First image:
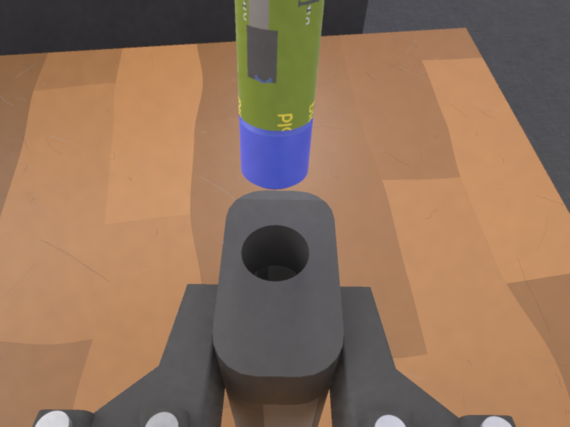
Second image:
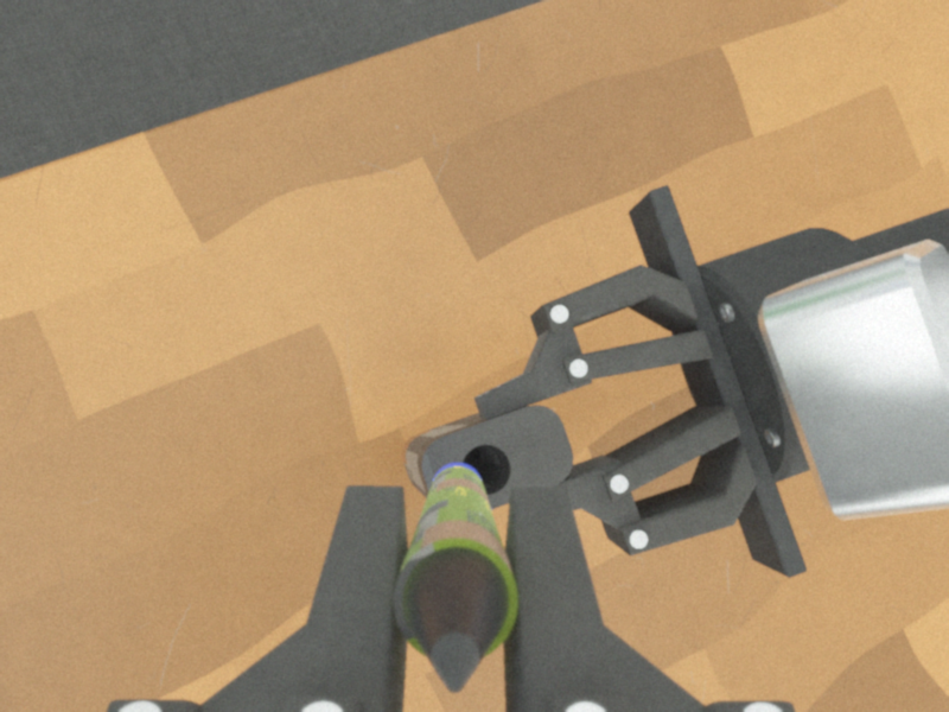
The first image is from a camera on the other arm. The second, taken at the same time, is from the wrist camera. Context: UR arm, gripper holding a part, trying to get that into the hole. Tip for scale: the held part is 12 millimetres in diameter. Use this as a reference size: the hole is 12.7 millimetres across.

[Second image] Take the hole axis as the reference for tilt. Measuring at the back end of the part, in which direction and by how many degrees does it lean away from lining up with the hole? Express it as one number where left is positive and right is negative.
+8°

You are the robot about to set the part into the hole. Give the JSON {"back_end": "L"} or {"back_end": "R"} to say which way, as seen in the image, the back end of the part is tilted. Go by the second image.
{"back_end": "L"}

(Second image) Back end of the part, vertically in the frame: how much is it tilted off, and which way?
2°, down

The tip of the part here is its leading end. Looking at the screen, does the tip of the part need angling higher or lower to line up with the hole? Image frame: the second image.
Lower

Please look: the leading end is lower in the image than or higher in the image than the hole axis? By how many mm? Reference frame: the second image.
Lower, 4 mm
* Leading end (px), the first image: (274,171)
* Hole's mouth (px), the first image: (275,251)
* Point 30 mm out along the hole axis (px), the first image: (275,125)
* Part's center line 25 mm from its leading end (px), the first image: (278,31)
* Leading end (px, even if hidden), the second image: (457,487)
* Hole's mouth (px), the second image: (486,469)
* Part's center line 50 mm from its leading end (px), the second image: (456,519)
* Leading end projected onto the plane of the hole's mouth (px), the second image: (451,484)
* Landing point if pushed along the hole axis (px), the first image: (274,212)

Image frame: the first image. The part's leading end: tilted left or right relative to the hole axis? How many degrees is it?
Left, 1 degree
